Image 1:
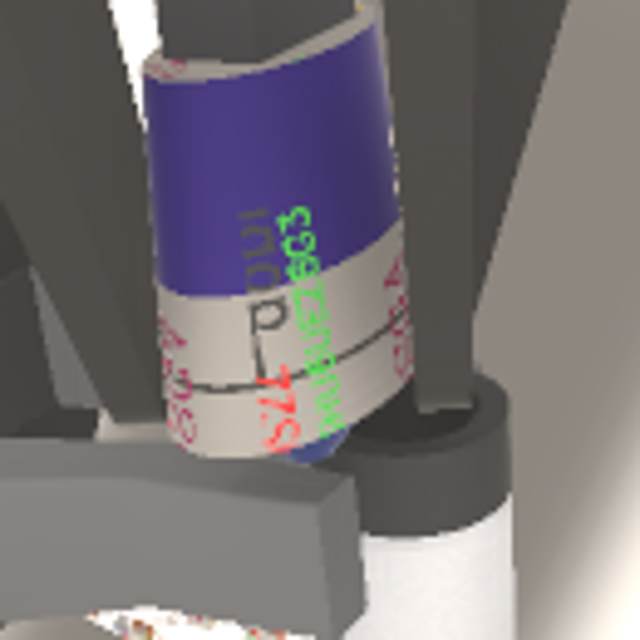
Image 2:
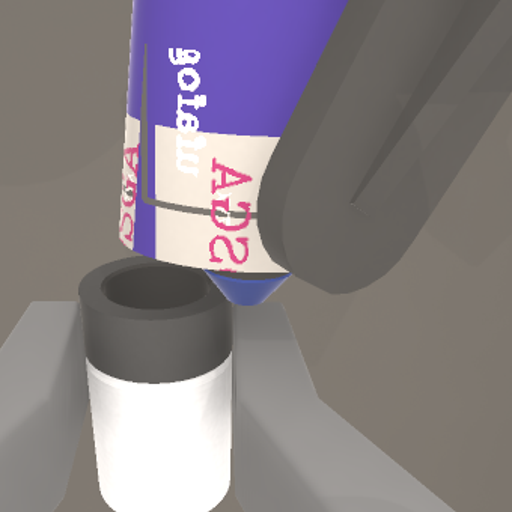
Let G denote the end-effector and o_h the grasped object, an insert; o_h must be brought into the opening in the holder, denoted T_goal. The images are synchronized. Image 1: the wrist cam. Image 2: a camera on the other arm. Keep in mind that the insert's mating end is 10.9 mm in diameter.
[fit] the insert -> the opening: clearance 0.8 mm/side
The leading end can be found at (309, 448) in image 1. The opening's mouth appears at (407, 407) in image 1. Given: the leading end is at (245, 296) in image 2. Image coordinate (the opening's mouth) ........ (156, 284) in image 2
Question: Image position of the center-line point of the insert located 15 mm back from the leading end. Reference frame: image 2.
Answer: (253, 166)

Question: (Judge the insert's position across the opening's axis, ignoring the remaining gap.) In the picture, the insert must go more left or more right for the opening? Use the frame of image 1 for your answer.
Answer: More right

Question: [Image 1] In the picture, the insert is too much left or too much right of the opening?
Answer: Too much left

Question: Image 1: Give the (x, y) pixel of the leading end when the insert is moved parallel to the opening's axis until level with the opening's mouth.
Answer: (309, 451)

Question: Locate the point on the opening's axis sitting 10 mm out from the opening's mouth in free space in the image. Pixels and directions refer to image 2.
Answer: (152, 203)

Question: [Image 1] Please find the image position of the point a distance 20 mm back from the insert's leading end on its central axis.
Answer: (283, 233)

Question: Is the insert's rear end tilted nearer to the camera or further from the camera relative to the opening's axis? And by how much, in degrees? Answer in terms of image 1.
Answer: nearer, 1 degree

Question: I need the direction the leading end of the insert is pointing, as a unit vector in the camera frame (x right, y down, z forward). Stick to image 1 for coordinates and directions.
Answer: [0.06, 0.79, 0.60]

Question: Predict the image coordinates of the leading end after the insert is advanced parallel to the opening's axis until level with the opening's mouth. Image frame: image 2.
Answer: (245, 298)

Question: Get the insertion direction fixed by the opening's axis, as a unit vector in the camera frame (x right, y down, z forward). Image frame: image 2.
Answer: [-0.01, 0.86, 0.52]

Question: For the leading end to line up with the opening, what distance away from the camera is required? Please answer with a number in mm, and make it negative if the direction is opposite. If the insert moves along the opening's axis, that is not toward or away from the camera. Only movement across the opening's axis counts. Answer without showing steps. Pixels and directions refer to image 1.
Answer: 6.9

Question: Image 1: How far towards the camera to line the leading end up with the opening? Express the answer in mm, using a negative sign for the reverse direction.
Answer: -6.9

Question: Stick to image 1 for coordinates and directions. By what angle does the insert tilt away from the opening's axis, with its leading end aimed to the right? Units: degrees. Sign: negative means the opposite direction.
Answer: 1

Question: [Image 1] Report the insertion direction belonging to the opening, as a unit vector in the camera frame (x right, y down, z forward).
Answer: [0.03, 0.81, 0.59]

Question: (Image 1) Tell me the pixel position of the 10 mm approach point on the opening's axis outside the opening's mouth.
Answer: (401, 304)

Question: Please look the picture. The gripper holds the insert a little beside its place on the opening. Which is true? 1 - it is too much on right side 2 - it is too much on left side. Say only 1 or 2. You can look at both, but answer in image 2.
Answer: 1
